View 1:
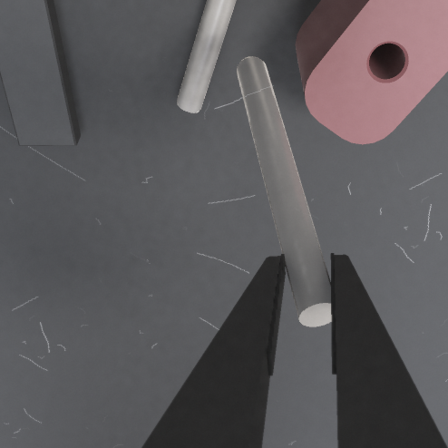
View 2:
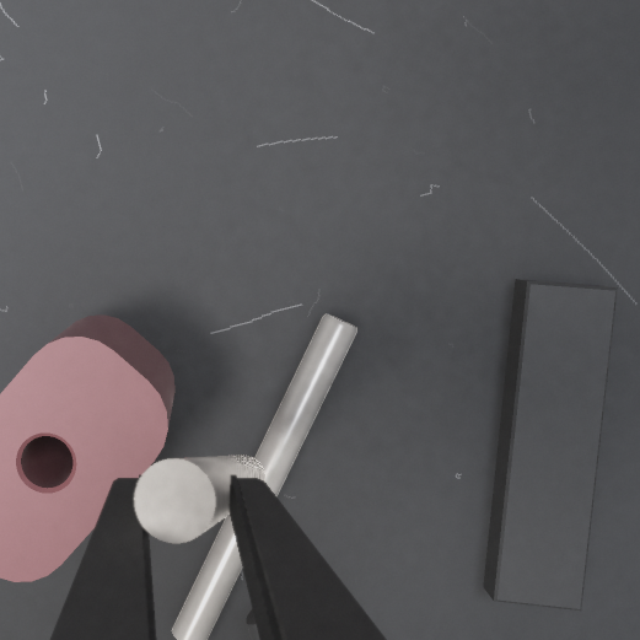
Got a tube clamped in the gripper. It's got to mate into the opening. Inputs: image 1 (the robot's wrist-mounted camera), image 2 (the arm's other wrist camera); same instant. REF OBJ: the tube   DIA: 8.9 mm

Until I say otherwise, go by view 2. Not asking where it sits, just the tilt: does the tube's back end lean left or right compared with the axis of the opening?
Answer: Left

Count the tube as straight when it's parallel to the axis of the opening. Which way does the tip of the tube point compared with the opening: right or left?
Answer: Right

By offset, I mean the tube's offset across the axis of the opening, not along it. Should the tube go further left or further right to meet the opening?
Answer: left

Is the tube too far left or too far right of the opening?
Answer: right

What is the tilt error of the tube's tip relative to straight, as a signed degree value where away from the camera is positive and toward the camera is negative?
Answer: +12°

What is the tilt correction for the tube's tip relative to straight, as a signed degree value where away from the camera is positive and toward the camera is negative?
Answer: -12°
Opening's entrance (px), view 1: (387, 62)
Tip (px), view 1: (251, 68)
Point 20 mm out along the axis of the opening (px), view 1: (400, 89)
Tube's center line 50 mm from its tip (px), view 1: (284, 189)
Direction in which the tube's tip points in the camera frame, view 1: [-0.24, -0.78, 0.58]
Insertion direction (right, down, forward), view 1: [-0.11, -0.62, 0.77]
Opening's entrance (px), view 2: (46, 463)
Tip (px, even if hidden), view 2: (243, 476)
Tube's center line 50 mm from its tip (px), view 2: (215, 486)
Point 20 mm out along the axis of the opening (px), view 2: (26, 492)
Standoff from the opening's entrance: 1.3 mm
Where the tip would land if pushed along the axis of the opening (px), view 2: (243, 475)
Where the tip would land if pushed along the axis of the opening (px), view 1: (251, 66)
